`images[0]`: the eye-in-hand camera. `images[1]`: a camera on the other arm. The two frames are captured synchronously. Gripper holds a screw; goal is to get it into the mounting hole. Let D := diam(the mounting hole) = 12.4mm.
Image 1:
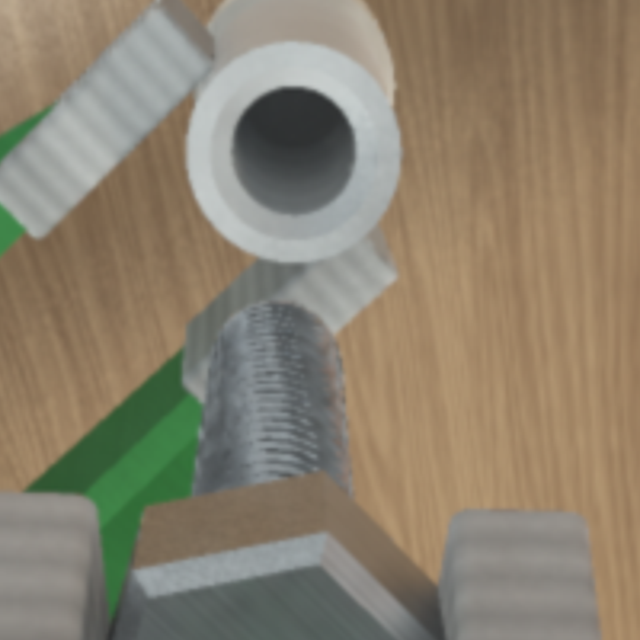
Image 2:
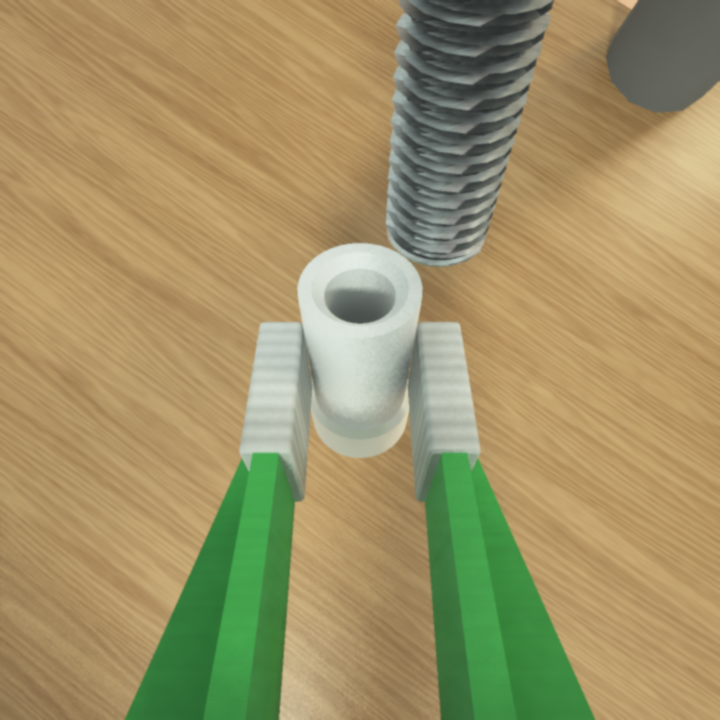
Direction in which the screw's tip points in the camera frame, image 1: [-0.02, -0.50, 0.87]
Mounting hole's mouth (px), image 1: (293, 156)
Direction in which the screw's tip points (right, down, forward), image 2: [0.00, 0.54, 0.84]
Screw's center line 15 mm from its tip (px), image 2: (457, 105)
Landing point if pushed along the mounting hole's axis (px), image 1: (278, 291)
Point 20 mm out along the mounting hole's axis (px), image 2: (359, 185)
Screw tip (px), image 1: (276, 361)
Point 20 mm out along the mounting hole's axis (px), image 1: (293, 207)
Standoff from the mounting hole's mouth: 21 mm
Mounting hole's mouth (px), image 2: (359, 287)
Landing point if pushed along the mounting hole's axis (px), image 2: (416, 336)
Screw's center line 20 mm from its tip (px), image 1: (274, 447)
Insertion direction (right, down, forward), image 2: [0.00, 0.54, 0.84]
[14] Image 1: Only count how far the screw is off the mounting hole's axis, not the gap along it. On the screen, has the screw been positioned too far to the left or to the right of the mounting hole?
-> It has been positioned too far to the left.
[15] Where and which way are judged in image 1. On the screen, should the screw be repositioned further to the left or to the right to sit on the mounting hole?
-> It should be repositioned further to the right.
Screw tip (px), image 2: (434, 233)
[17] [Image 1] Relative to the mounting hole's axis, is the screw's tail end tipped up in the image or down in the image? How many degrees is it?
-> 0 deg
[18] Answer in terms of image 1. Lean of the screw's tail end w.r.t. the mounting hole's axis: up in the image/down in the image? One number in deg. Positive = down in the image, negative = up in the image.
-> 0
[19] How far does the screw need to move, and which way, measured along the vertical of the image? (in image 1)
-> 13 mm toward the top
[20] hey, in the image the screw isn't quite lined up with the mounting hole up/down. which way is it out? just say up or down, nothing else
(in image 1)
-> down
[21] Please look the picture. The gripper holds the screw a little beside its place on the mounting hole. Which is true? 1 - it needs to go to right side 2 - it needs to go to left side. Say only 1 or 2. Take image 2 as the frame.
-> 2
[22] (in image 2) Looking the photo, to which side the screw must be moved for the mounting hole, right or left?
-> Left
